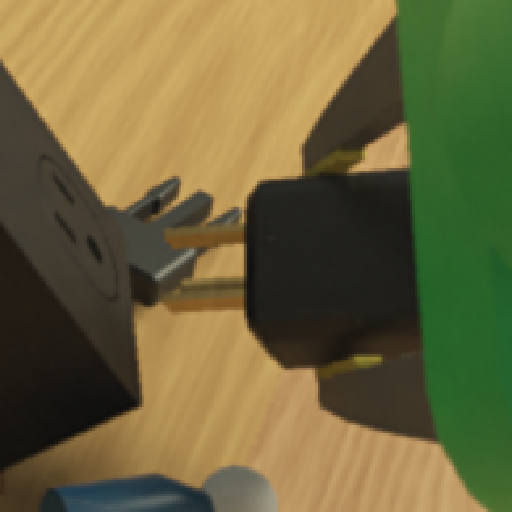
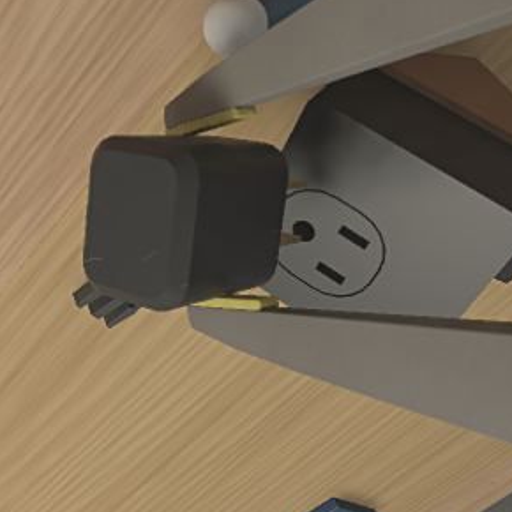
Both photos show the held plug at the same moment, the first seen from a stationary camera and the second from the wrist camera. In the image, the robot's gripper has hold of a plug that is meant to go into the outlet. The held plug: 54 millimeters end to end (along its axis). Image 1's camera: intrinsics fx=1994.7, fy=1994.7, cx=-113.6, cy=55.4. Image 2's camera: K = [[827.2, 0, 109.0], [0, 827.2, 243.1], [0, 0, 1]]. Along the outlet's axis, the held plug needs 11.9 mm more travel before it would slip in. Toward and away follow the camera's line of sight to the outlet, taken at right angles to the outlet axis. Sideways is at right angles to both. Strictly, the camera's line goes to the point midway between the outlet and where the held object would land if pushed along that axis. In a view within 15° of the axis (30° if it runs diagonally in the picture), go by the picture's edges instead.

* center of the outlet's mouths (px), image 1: (78, 227)
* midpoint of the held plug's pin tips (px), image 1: (173, 281)
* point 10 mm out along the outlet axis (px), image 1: (124, 204)
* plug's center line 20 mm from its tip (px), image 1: (280, 274)
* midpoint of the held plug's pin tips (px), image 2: (273, 205)
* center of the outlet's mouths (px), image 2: (323, 244)
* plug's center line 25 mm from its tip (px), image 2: (214, 213)
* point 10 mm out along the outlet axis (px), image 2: (308, 262)
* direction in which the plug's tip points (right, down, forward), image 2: [0.64, -0.10, 0.76]
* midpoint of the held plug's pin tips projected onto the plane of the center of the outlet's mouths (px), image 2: (293, 185)
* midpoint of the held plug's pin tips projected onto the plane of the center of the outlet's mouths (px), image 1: (118, 308)
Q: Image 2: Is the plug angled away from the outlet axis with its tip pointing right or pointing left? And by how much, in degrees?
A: 17° right
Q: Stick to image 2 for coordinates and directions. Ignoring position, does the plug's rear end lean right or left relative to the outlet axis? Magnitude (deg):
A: 17° left
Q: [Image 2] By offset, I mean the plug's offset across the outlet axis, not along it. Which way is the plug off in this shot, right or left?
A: It's off to the left.
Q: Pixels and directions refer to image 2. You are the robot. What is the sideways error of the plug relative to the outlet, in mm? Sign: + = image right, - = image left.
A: -15.1 mm
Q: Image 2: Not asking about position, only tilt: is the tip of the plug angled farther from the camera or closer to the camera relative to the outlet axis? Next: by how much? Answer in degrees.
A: 13° farther
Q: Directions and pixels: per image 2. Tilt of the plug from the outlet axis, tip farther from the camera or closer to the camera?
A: farther
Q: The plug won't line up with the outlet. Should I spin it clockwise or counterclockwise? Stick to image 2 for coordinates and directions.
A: Spin it 27° clockwise.
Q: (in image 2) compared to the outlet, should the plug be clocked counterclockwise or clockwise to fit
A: clockwise
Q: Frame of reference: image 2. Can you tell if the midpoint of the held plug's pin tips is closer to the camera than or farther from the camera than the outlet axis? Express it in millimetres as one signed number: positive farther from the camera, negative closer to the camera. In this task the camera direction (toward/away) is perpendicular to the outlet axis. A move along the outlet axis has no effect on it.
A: -7.3
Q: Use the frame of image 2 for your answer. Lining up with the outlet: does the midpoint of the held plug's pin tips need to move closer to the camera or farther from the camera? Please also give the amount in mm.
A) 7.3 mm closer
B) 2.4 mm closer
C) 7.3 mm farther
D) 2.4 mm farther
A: C
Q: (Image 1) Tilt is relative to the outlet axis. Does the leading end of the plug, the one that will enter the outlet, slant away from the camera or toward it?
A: away
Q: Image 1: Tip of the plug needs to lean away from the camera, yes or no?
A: No
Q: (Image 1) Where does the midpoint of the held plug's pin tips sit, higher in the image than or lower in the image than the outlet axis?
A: lower
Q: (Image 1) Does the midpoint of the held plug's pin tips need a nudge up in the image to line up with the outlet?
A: yes
